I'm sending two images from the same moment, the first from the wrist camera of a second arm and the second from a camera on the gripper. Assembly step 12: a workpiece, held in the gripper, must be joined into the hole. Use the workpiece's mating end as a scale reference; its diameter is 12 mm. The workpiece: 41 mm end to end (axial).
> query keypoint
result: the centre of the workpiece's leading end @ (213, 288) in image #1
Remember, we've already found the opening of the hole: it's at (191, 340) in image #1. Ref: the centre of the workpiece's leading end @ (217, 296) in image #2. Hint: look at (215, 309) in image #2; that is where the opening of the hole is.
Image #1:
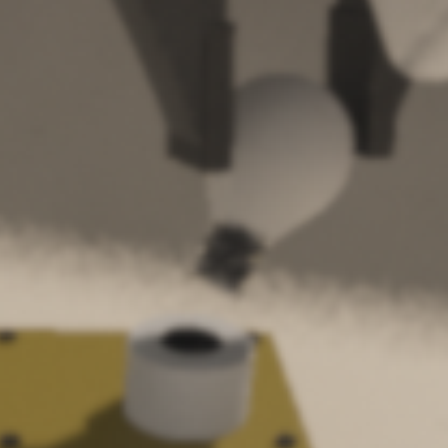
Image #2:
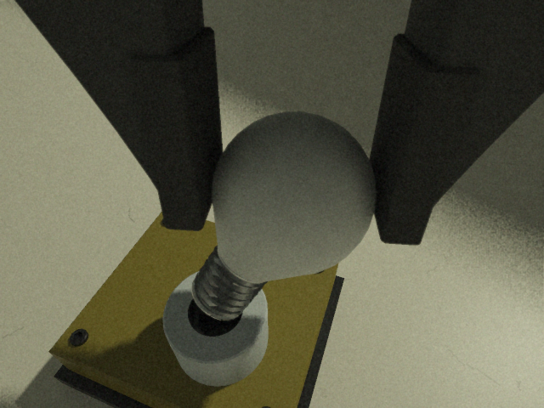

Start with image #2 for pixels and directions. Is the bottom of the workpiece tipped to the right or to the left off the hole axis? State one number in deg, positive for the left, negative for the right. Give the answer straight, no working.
+35

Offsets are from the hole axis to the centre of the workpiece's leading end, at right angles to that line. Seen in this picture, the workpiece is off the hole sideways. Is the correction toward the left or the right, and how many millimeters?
Toward the left, 1.0 mm

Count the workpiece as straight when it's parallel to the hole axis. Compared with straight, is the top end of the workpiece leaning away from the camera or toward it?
Away

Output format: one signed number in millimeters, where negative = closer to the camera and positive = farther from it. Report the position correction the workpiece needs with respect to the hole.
3.7

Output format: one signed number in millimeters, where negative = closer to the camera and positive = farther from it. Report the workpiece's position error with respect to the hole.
-3.7
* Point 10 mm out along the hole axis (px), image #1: (195, 291)
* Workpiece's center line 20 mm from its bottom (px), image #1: (260, 188)
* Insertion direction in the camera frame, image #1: [-0.05, 0.82, 0.57]
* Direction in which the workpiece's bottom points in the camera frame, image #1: [-0.42, 0.90, 0.10]
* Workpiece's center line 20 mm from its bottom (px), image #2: (269, 226)
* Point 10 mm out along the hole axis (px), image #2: (210, 286)
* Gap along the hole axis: 11.8 mm
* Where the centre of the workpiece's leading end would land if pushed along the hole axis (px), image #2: (223, 322)
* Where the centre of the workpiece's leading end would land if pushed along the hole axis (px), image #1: (208, 346)
